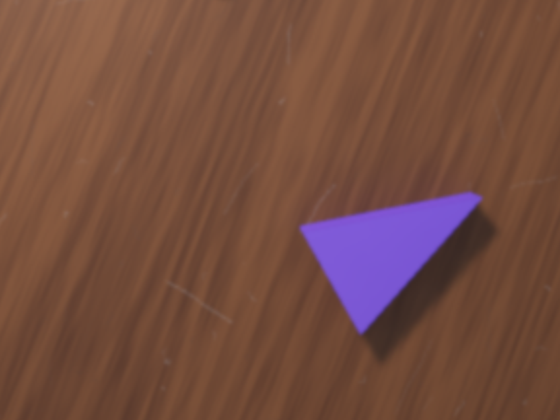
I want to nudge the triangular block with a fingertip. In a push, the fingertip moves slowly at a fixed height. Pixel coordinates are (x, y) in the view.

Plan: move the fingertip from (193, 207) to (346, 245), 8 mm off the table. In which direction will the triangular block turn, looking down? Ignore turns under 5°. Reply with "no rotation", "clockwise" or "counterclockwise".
no rotation
